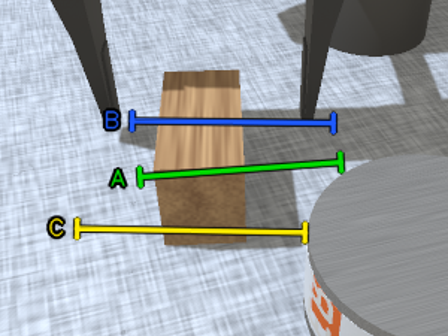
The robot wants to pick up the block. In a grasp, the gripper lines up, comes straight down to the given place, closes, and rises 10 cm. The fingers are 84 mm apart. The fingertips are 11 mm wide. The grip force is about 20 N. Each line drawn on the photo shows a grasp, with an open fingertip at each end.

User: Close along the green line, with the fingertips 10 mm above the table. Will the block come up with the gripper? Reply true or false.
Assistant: true
